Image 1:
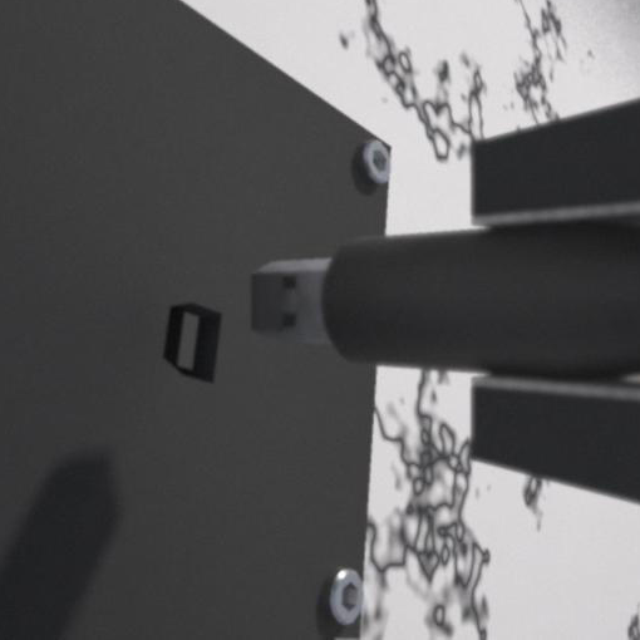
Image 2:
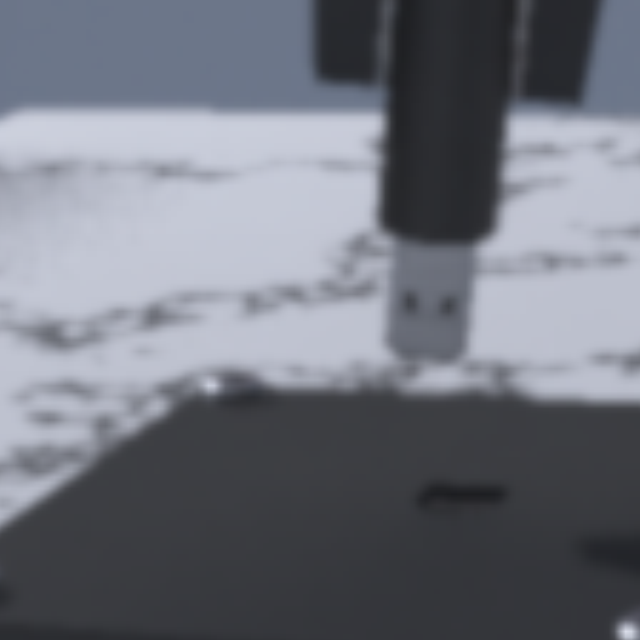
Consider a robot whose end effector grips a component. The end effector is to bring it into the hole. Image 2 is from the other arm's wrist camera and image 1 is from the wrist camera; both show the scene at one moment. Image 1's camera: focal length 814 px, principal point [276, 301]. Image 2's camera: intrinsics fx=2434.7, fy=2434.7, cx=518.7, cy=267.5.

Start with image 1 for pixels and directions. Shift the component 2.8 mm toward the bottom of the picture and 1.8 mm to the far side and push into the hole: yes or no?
No. Tilt the component's rear end 7 degrees toward the top of the picture and 5 degrees to the far side, pivoting on its tip. Twist it 16 degrees clockwise, as seen from its rear end. Then make that move, and push it straight in.
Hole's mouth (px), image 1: [192, 340]
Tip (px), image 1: [276, 301]
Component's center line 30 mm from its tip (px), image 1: [549, 301]
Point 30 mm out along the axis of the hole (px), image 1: [409, 309]
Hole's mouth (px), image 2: [459, 498]
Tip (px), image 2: [425, 349]
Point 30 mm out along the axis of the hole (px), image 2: [447, 193]
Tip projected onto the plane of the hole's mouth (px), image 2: [432, 505]
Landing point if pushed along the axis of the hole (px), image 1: [177, 318]
